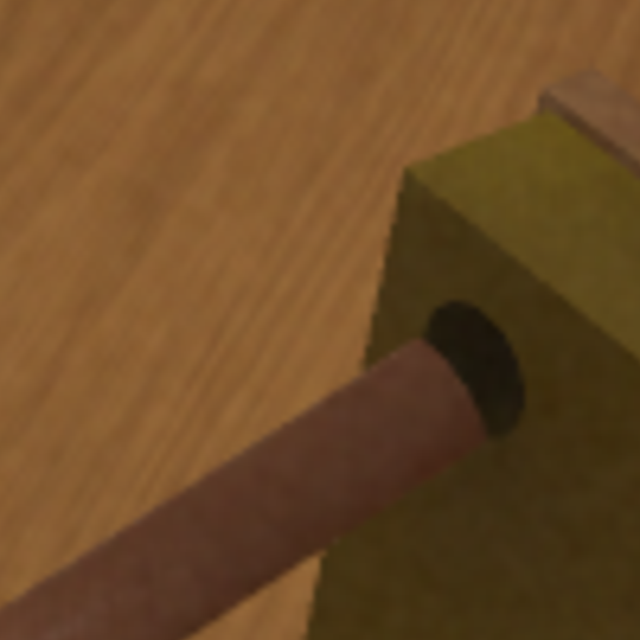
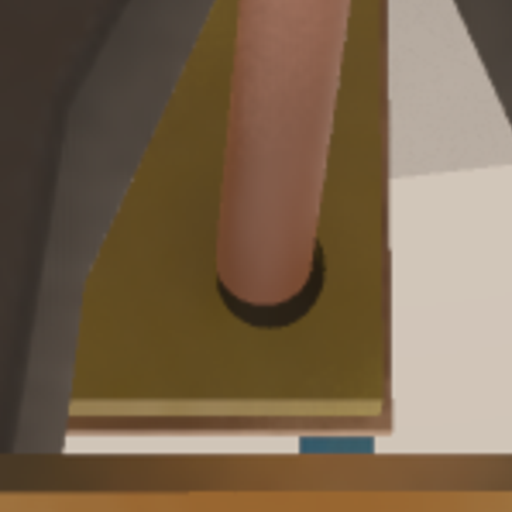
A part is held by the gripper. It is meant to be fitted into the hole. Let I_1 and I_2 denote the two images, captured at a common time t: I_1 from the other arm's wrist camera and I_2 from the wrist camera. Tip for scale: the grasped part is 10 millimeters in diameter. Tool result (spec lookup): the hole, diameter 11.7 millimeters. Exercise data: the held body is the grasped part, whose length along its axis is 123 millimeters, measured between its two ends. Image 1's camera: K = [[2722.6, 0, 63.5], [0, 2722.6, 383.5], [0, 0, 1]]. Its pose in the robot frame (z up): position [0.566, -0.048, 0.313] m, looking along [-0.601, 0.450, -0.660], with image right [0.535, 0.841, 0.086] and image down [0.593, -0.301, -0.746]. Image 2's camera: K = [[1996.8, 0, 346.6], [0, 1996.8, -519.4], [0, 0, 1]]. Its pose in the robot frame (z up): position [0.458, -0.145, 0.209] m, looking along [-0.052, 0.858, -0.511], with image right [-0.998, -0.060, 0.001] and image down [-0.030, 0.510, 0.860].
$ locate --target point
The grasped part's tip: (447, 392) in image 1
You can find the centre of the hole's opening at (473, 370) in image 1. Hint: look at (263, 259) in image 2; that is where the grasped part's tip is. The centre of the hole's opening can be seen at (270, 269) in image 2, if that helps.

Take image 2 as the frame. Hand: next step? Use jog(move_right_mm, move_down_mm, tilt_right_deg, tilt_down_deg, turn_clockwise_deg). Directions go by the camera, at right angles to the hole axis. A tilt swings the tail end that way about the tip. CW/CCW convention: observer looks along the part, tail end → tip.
jog(0.6, 0.4, -5, 21, 0)
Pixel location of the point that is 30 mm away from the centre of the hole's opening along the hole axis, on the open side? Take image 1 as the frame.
(175, 503)
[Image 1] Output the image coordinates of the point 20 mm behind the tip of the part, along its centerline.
(239, 528)
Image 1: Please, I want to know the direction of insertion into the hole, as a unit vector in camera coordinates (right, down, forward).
[0.81, -0.33, 0.48]
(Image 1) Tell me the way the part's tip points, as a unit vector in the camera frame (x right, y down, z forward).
[0.83, -0.53, 0.16]
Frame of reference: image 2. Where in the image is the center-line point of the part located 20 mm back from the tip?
(277, 147)
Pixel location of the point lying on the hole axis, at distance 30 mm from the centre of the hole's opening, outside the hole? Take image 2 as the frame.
(261, 213)
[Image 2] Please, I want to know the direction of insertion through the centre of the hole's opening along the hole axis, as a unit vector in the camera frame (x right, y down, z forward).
[-0.01, 0.51, 0.86]
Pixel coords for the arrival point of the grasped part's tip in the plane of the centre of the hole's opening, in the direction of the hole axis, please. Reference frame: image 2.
(264, 264)
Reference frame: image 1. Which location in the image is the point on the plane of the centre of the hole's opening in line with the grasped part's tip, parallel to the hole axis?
(477, 379)
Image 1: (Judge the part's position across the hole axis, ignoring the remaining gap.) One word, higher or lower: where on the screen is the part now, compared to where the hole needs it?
lower
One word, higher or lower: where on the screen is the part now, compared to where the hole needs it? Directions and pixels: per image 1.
lower
